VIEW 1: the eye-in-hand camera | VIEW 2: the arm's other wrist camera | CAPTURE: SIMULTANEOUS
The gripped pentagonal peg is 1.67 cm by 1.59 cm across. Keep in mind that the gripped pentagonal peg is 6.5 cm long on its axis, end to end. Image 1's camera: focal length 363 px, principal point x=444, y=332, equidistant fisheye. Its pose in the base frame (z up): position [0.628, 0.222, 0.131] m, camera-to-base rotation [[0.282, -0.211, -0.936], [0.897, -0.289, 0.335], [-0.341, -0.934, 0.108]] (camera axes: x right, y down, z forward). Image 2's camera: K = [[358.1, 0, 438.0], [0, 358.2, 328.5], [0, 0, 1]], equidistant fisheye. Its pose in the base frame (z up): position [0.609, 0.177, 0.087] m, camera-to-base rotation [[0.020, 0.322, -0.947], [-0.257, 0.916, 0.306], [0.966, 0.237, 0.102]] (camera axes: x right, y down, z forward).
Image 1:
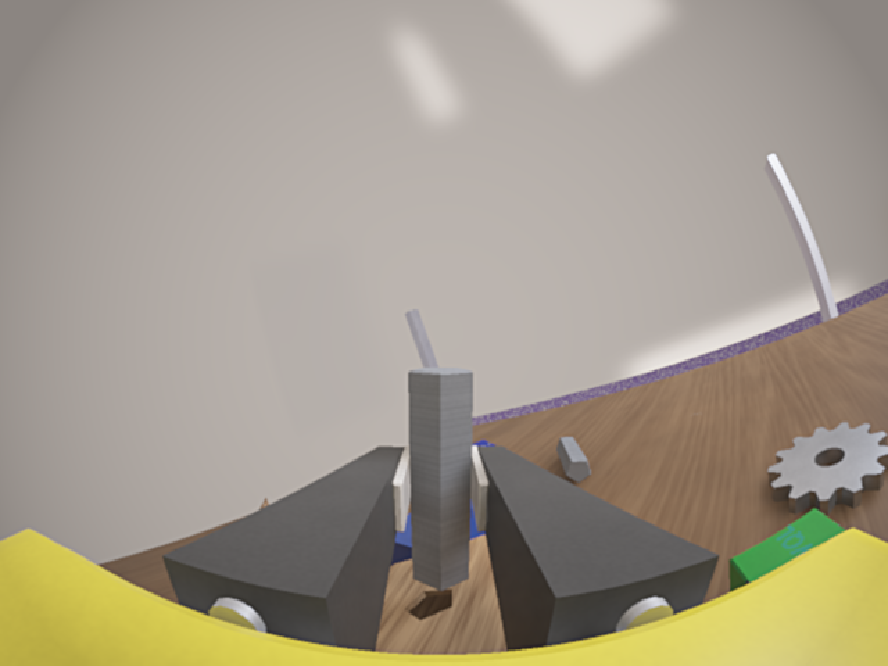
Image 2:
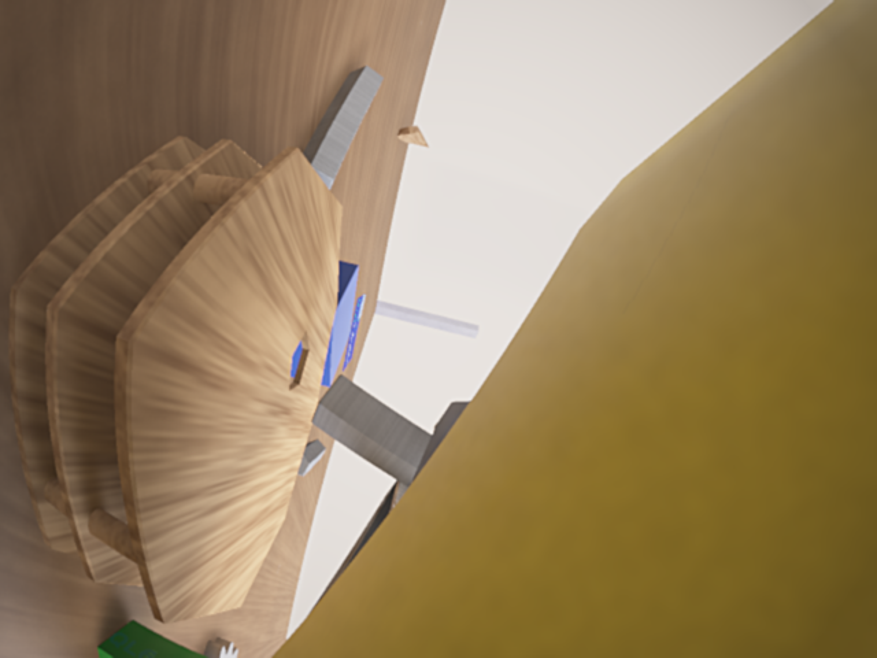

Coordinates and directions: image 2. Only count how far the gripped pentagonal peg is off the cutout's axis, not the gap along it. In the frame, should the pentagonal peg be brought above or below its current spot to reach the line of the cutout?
Above

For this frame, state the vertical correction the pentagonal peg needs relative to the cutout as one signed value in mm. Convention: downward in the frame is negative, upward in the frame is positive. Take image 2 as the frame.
+7 mm

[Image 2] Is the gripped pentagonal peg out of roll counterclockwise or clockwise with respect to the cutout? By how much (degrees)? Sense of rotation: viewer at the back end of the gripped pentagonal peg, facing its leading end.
18° counterclockwise
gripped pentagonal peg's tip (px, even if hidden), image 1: x=440, y=575
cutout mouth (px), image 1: x=430, y=603
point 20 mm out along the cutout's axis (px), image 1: x=407, y=555
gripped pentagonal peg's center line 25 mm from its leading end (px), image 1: x=440, y=507
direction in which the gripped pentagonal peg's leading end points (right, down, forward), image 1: [0.00, 1.00, -0.02]
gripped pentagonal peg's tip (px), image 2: x=327, y=396
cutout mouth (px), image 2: x=299, y=362
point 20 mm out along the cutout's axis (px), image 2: x=368, y=380
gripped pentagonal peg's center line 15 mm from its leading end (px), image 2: x=372, y=427
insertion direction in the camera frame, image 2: [-0.97, -0.24, -0.10]
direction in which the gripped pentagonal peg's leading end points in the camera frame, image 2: [-0.83, -0.56, 0.00]
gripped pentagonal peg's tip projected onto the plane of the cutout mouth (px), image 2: x=294, y=387
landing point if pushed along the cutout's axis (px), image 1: x=451, y=598

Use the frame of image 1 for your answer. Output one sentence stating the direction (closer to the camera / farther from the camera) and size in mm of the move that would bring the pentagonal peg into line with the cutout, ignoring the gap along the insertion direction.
Move it 2 mm farther from the camera.

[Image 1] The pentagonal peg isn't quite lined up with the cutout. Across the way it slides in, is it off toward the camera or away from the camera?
toward
